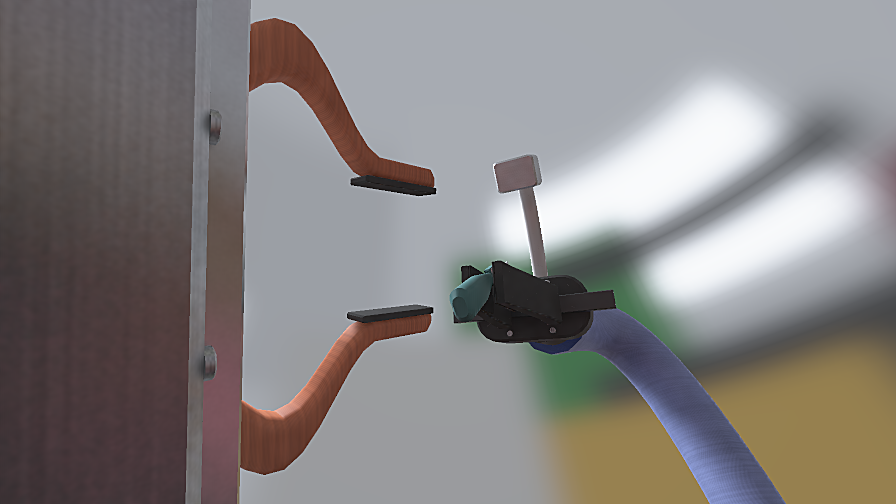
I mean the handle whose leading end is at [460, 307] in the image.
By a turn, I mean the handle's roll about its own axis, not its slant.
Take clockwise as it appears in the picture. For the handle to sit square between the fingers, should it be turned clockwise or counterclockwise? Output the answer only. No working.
clockwise
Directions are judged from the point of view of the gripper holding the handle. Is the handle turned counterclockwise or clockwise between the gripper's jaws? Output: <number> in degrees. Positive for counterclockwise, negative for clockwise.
-10.1
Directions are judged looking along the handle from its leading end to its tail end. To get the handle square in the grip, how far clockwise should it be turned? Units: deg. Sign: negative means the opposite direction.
10.1
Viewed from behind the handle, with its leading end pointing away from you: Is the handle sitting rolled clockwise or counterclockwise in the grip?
clockwise
